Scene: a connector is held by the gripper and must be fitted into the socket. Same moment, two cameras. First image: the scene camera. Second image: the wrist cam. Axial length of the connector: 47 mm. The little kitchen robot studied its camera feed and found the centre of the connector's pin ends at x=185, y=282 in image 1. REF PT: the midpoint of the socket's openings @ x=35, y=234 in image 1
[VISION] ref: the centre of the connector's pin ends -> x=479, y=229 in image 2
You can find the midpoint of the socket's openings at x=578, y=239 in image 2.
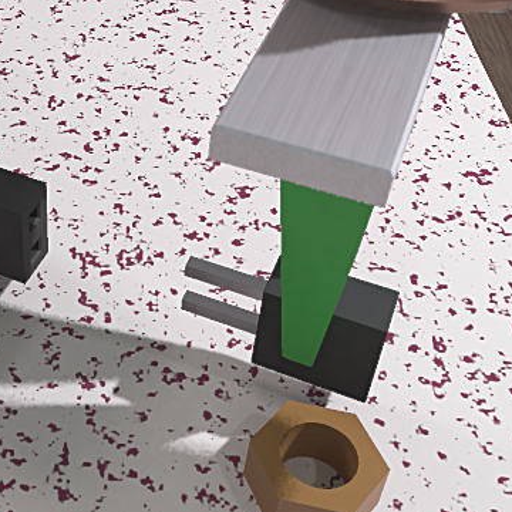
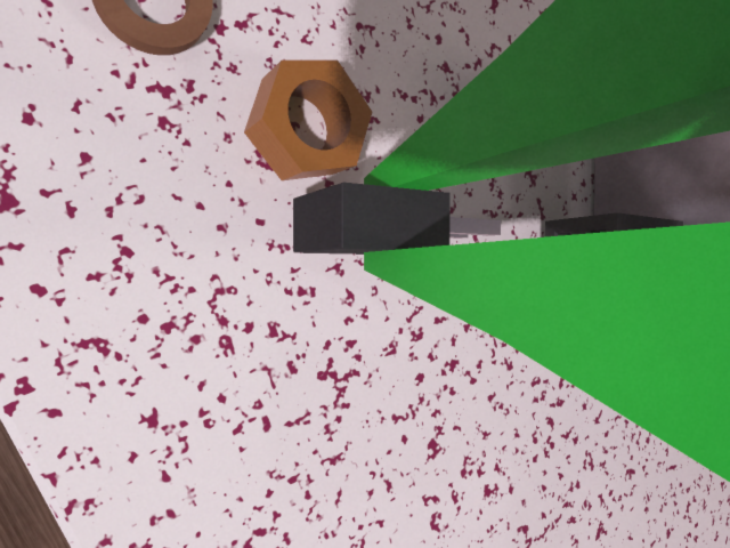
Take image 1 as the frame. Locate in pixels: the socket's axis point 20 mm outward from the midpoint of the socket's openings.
x=105, y=258
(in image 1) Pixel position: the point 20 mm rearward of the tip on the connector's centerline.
x=266, y=309
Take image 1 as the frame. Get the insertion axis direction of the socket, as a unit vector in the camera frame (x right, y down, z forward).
[-0.88, -0.28, 0.39]
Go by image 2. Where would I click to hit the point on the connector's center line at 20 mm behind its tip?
x=416, y=226
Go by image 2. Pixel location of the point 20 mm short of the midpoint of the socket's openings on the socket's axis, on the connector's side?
x=532, y=235
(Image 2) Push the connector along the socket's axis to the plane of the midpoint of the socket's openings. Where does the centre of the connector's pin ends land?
x=583, y=238
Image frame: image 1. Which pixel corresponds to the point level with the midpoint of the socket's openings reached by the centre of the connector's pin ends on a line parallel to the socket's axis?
x=35, y=230
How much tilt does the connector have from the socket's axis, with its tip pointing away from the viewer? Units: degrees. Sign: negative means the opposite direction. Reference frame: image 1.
-1
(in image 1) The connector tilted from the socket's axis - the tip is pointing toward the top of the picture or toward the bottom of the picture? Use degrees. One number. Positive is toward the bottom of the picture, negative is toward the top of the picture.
1
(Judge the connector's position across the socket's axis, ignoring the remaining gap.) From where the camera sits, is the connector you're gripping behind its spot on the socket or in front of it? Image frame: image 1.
In front
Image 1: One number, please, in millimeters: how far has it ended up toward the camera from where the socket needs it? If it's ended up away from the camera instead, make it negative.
+1.2 mm
